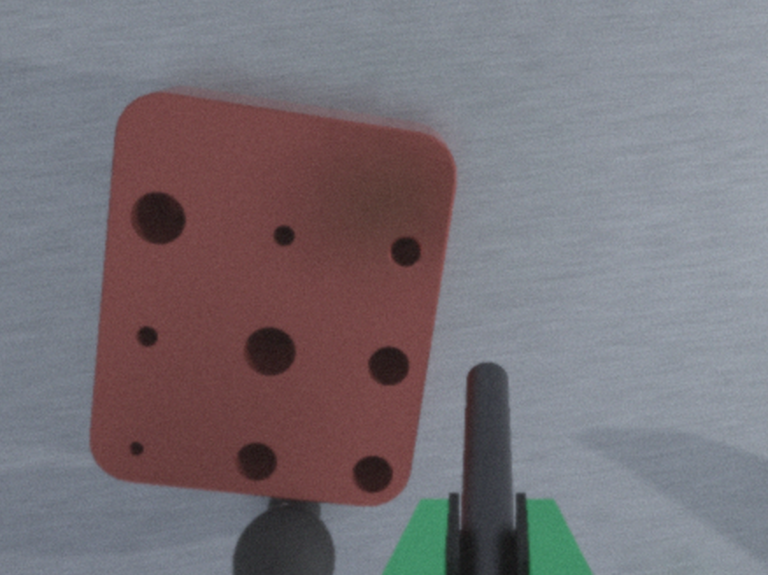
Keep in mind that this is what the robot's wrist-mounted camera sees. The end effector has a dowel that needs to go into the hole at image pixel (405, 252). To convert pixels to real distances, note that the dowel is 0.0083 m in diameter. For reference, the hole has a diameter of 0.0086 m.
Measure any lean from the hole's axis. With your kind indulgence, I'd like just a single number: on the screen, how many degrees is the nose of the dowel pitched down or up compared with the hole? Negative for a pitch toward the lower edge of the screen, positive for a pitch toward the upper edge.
+9°

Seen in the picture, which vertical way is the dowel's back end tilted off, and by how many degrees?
Down, 9°

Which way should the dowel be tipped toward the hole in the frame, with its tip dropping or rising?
dropping

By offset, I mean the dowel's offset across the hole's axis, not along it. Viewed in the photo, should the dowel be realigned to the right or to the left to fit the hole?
Left

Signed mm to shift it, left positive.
14 mm

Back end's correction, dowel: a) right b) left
a

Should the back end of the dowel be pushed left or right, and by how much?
Right, 6°

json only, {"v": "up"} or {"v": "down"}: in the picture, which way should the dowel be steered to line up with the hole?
{"v": "up"}

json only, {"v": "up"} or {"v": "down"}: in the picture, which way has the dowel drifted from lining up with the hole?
{"v": "down"}

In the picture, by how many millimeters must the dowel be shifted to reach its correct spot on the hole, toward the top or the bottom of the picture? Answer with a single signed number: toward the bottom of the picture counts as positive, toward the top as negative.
-6 mm
